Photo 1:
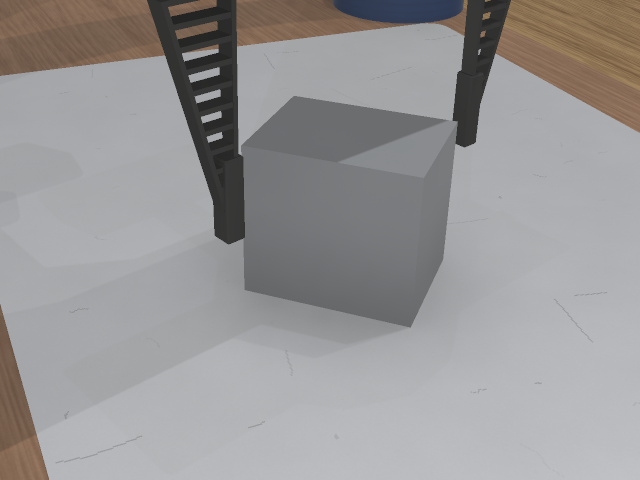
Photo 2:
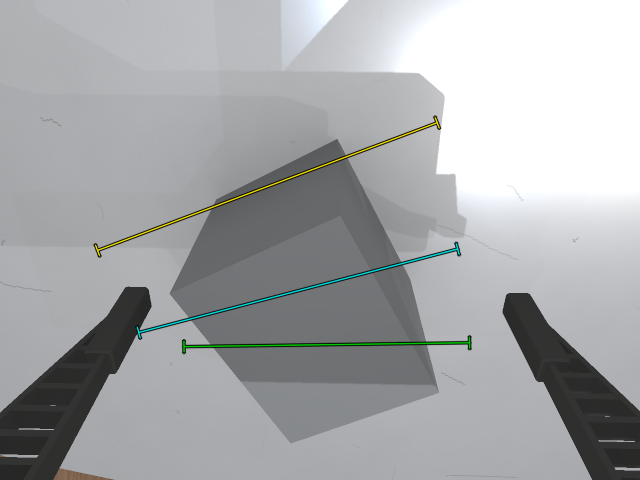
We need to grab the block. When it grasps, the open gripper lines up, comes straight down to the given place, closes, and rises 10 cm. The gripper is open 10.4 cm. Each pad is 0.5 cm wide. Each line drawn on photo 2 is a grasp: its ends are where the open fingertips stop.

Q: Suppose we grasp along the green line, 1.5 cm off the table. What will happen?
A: It slips out as the fingers close.
